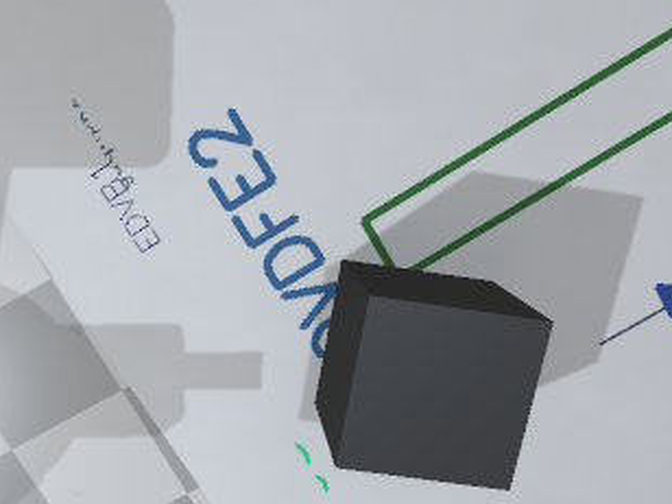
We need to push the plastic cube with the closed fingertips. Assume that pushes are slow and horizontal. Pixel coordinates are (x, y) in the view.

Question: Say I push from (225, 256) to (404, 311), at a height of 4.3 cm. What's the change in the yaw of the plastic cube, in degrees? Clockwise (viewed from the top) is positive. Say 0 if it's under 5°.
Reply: 23
